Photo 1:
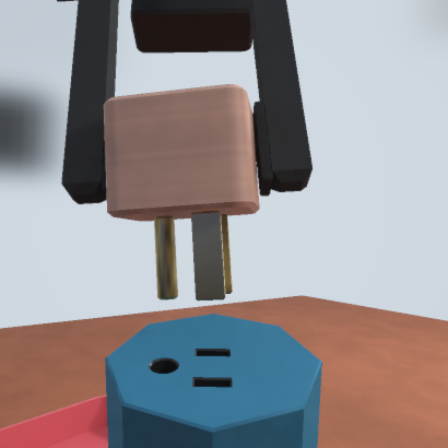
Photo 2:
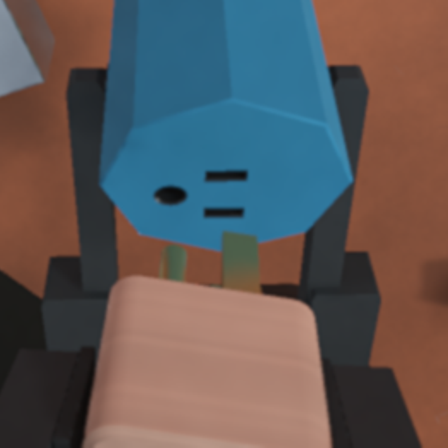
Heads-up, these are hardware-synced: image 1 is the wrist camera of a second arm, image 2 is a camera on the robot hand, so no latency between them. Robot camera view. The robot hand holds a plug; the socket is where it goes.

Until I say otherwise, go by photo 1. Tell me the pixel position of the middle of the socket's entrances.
(189, 366)
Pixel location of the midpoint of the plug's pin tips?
(193, 297)
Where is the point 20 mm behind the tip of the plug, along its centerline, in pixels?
(188, 210)
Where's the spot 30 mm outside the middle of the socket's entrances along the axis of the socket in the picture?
(190, 238)
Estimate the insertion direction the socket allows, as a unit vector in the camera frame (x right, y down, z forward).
[-0.01, 0.98, 0.18]
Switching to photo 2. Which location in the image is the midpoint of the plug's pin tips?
(205, 257)
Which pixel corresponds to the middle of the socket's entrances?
(199, 195)
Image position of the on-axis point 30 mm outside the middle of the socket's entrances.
(205, 350)
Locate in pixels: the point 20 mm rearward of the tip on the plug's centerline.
(202, 352)
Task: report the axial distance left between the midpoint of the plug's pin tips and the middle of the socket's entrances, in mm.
15.1
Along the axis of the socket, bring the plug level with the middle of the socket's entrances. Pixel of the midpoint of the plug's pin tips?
(202, 186)
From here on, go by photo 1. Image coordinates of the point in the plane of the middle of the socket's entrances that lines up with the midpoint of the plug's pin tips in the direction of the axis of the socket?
(192, 358)
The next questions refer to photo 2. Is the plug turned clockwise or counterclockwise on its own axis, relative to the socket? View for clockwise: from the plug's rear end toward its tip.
Clockwise
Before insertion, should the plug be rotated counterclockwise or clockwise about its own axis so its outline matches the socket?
Counterclockwise
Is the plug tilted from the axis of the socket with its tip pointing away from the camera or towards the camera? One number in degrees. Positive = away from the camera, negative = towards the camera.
17
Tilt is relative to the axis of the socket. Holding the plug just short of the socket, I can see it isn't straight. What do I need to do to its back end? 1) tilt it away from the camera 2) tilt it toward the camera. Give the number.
1
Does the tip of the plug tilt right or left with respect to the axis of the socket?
Right
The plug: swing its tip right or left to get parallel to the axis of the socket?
Left
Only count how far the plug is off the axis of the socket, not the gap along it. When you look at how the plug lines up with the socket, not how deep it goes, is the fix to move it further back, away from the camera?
Yes
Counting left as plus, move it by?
0.7 mm
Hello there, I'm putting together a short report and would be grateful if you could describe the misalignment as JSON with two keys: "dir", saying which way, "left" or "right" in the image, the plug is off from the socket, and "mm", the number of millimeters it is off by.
{"dir": "right", "mm": 0.7}
